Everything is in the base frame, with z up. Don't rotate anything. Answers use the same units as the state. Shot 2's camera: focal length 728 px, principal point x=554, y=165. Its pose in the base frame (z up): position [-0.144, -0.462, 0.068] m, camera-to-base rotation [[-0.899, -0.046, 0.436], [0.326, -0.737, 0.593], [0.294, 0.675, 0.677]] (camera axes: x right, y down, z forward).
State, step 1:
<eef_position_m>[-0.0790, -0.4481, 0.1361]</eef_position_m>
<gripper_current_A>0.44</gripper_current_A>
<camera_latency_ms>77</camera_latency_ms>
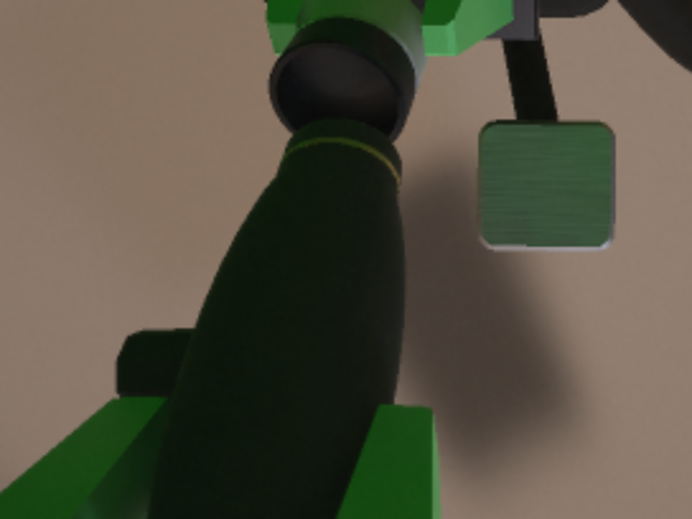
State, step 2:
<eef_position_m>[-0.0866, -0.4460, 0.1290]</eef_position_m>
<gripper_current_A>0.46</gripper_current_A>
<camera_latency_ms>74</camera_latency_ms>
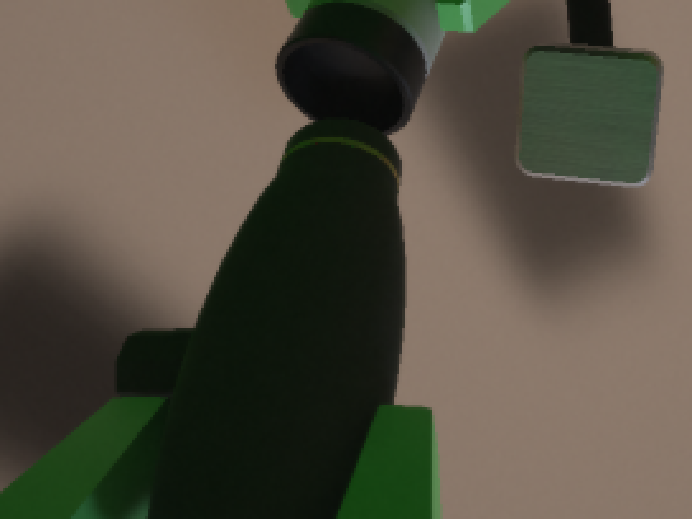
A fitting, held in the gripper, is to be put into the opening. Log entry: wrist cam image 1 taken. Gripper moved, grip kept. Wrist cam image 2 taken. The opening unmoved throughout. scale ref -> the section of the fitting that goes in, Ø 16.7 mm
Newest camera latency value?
74 ms

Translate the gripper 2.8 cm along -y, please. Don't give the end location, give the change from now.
[0.0000, -0.0280, 0.0000]
